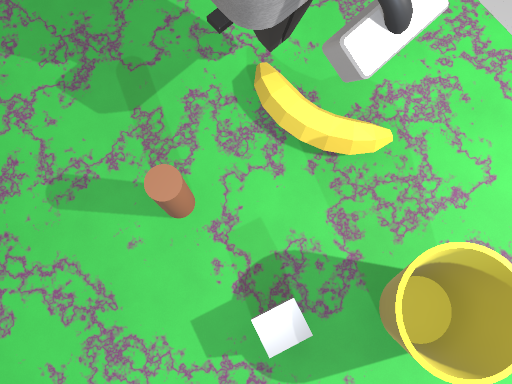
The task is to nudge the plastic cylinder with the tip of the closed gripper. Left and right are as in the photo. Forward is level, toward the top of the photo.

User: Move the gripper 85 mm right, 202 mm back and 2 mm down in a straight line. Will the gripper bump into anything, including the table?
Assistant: Yes.
